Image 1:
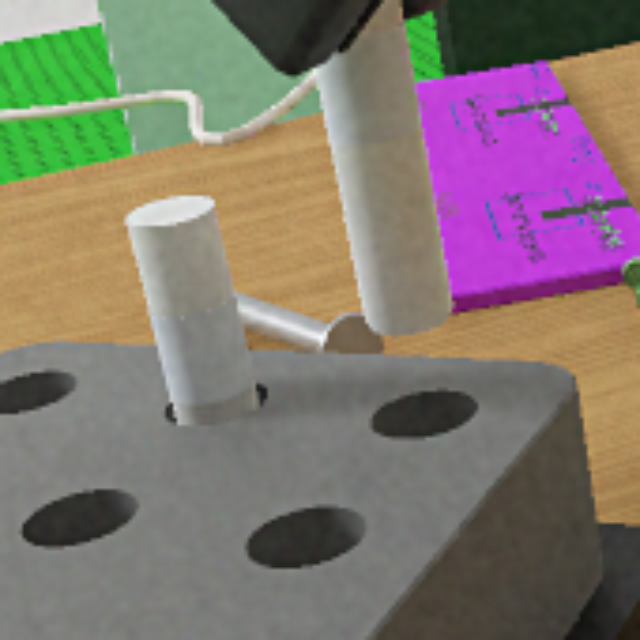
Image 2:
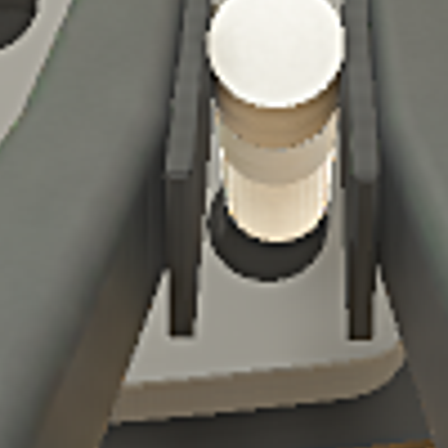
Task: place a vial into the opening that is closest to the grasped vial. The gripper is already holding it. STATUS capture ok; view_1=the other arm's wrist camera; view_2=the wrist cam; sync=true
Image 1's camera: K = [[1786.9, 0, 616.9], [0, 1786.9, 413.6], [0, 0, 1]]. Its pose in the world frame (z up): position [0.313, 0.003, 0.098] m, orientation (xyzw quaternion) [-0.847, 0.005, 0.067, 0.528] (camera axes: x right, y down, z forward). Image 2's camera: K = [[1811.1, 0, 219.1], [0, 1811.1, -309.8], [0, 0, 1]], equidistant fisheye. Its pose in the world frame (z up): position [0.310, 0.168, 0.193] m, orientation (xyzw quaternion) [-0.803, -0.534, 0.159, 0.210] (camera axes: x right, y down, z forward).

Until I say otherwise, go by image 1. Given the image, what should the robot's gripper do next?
It's lined up and straight, so guide it straight in.
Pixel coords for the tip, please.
(410, 319)
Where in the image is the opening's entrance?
(423, 414)
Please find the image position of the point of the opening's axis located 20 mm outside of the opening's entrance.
(393, 250)
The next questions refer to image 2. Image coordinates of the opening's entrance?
(267, 223)
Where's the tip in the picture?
(276, 193)
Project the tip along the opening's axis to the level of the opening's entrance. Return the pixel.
(277, 221)
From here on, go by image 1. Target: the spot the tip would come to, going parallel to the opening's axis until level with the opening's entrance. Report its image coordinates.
(427, 410)
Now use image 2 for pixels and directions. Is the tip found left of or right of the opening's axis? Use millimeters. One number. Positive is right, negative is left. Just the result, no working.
0.9
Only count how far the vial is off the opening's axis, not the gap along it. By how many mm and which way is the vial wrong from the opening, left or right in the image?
0.9 mm right
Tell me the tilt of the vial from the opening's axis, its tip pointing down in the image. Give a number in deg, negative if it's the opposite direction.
0
